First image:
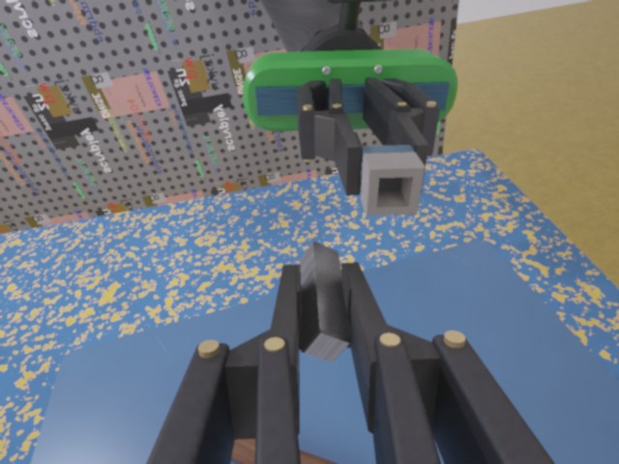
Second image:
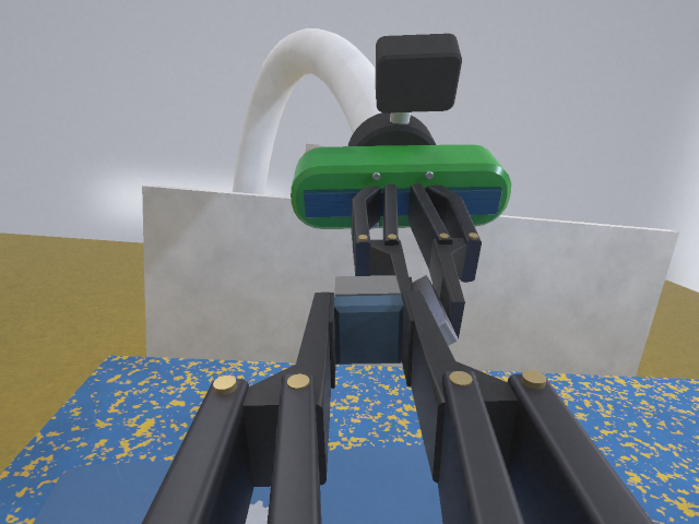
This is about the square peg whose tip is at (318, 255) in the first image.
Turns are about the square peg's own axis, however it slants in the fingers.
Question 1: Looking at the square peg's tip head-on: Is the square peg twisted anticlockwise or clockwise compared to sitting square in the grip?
Anticlockwise
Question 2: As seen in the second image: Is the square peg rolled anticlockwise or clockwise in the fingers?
Anticlockwise
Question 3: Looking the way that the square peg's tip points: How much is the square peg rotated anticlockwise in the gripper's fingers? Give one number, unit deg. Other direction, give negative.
-30
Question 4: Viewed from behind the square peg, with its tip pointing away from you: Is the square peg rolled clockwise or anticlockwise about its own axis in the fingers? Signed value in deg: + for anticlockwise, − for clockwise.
-30
